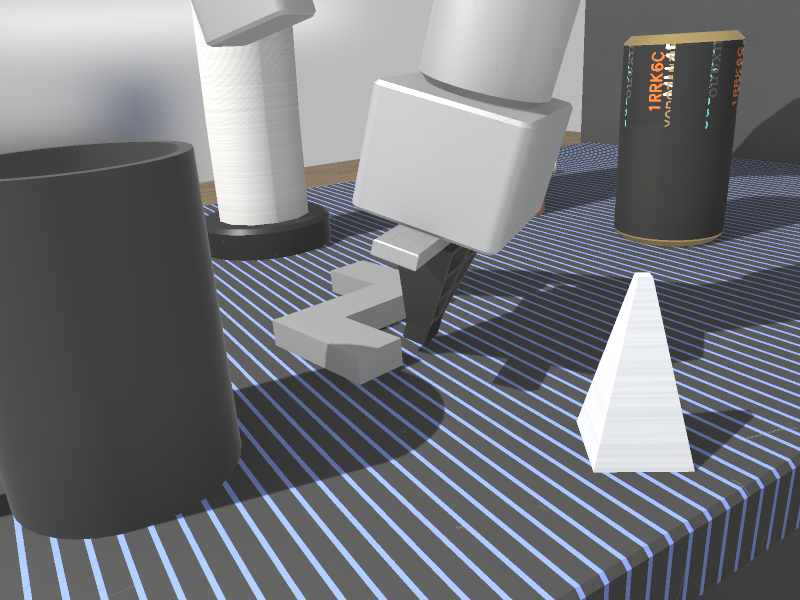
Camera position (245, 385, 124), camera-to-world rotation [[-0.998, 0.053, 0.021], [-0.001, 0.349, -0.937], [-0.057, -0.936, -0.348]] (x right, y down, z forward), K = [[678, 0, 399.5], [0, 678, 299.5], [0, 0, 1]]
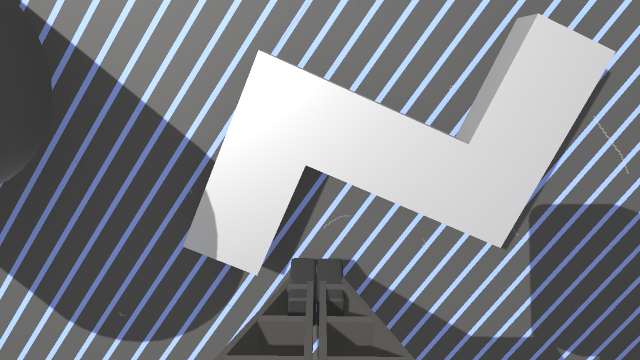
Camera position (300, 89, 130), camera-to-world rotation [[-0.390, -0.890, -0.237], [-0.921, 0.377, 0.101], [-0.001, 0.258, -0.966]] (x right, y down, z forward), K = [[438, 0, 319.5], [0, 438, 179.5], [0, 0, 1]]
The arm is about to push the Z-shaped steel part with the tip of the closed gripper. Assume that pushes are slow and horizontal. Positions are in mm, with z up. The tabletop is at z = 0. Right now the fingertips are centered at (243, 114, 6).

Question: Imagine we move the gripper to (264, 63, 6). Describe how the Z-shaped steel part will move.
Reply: It slides, and turns counterclockwise by about 20° (seen from above).

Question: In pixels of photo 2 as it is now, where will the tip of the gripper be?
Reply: (452, 144)

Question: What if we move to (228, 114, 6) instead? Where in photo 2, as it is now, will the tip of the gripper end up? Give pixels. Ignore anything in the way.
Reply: (334, 309)

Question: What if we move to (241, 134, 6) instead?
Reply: (259, 297)

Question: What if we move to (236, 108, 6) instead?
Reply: (342, 281)
